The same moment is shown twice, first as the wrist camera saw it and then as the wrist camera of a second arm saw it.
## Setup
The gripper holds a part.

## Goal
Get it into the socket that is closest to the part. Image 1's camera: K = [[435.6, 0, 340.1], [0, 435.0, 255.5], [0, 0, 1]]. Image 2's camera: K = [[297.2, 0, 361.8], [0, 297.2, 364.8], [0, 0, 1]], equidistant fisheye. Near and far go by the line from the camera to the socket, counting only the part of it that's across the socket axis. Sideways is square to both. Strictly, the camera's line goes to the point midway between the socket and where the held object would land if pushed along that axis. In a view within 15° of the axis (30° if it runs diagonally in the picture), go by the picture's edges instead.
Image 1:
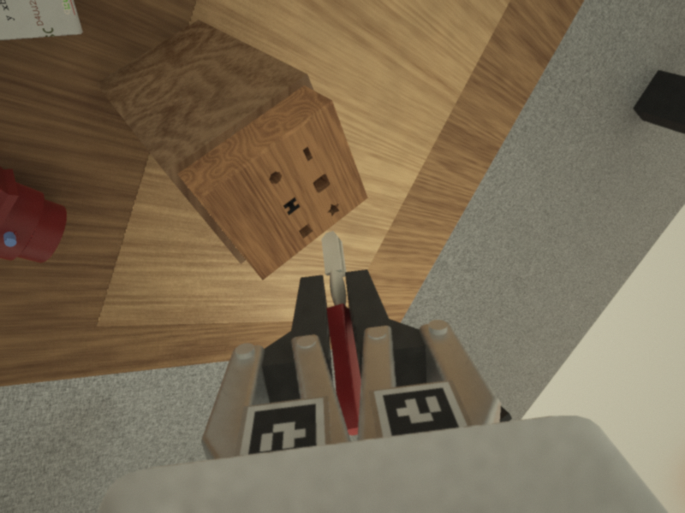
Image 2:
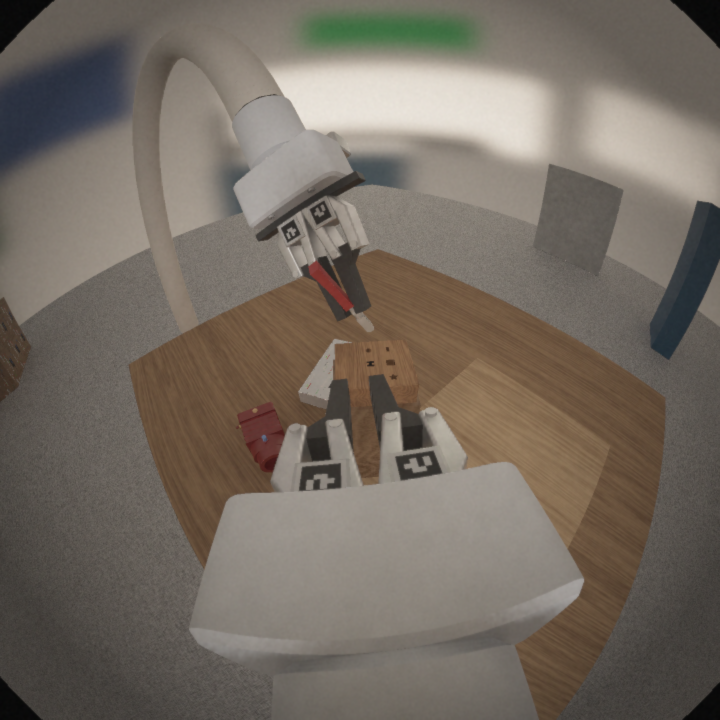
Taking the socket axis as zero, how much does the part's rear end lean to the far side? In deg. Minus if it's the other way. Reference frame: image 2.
-14
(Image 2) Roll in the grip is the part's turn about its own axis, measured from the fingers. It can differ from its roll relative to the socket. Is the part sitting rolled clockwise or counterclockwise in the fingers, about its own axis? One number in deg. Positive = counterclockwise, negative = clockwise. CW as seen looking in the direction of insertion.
20
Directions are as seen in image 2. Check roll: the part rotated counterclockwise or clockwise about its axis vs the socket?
counterclockwise
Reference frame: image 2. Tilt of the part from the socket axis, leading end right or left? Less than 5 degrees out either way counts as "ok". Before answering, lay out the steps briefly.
Leading end at (371,329)
50 mm back along its center line: (330,285)
If it were straight, that would be at (371,266)
The difference has a component of 40.6 px left
At about 1.59 px/mm, that's 40.6 / 1.59 = 25.5 mm
Its rear end leans asin(25.5 / 50) = 31° that way, so its leading end points right
Answer: right
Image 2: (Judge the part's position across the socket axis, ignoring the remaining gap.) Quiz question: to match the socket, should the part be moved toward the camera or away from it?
Toward it
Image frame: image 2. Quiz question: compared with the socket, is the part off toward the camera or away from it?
Away from it
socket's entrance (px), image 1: (291,206)
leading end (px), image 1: (331,233)
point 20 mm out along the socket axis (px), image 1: (317,229)
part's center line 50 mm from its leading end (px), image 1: (347,369)
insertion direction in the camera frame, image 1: [-0.57, -0.52, 0.63]
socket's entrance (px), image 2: (370,363)
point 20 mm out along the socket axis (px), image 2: (370,343)
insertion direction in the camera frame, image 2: [0.02, 0.73, 0.68]
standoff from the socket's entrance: 29.9 mm
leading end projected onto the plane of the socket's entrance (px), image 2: (371,360)
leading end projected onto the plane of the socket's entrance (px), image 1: (290,197)
